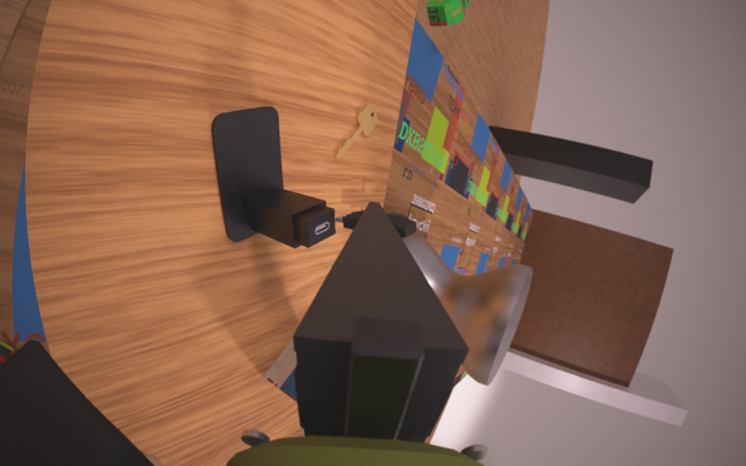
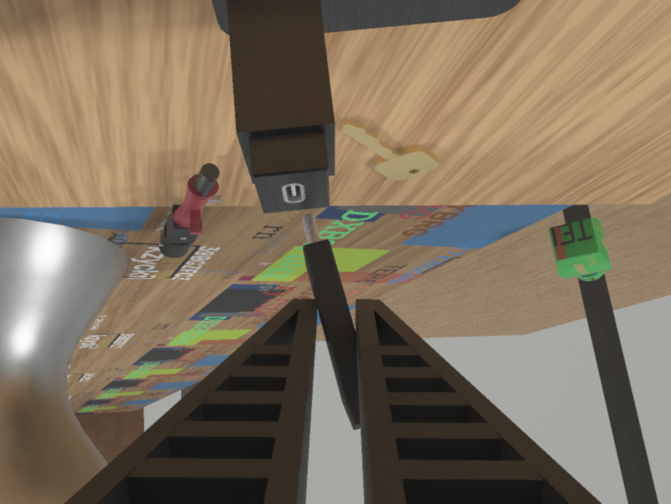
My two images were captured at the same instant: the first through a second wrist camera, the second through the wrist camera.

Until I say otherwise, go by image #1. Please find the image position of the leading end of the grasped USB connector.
(340, 217)

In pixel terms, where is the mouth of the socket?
(322, 228)

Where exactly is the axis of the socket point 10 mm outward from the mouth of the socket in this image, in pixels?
(337, 233)

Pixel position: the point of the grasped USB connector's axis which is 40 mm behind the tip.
(404, 228)

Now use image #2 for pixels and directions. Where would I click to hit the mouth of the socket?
(293, 193)

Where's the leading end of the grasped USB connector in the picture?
(308, 222)

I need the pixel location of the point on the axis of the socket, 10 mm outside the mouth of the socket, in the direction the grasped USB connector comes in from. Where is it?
(298, 241)

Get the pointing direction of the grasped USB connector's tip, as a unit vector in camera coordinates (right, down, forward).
[-0.26, -0.90, 0.36]

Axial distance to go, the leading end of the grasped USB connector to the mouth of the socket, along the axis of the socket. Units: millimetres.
2.2 mm

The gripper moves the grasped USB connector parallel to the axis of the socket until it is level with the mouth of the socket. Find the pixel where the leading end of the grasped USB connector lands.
(307, 212)

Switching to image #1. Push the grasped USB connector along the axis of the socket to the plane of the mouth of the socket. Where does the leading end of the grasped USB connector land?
(337, 216)

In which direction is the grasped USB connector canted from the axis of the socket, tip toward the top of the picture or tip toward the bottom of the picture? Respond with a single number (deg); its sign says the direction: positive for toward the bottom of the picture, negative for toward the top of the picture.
4.9

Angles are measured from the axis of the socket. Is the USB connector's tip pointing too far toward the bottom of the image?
Yes

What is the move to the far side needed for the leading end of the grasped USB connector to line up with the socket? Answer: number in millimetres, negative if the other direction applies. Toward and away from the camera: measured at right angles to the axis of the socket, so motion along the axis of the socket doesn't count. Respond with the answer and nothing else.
-8.7

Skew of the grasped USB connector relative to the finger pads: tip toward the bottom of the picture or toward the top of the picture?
down

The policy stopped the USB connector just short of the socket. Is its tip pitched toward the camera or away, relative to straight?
Its tip is pitched away from the camera.

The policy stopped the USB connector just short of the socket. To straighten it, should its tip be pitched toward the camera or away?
Its tip should be pitched toward the camera.

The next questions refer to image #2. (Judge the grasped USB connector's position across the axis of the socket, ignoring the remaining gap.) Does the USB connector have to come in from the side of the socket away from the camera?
Yes

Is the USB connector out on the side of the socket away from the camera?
Yes
